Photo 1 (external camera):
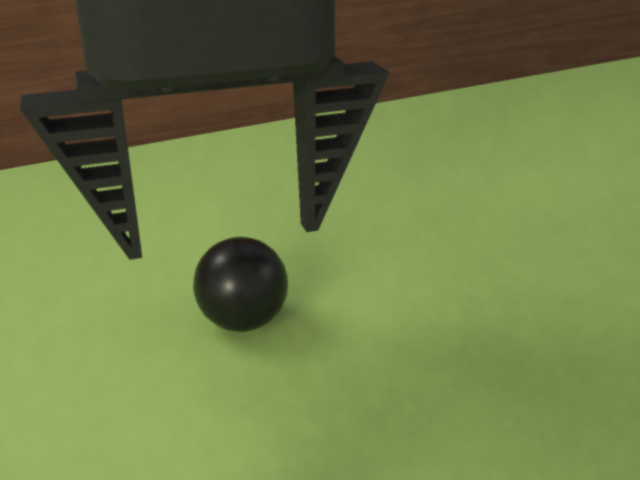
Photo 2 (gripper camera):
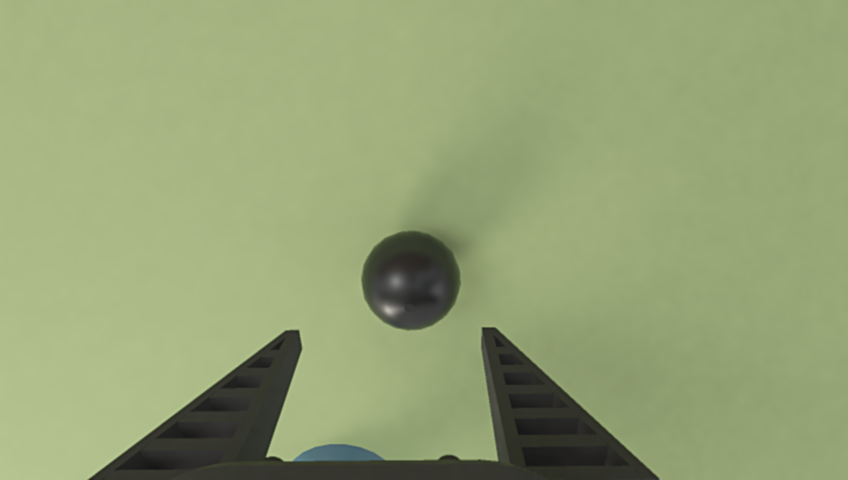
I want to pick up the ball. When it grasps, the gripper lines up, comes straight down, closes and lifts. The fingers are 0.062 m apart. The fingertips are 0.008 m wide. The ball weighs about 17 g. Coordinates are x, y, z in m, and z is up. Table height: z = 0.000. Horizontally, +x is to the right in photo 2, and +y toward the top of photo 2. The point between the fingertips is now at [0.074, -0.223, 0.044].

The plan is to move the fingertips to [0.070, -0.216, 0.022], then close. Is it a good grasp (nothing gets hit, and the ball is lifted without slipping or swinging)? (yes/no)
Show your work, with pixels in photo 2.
Open fingertips: [303, 289] and [466, 286]
Their height above the table: 0.022 m
Way in: clear.
The fingers overlap it by 0.016 m from their tips.
Width at the pads: 0.036 m
Once gripped, the pads press on it about 10° from head-on.
Weight: about 17 g
Center of mass: [411, 279], 0.002 m horizontally from the middle of where it's gripped
The pads can hold that.
Answer: yes
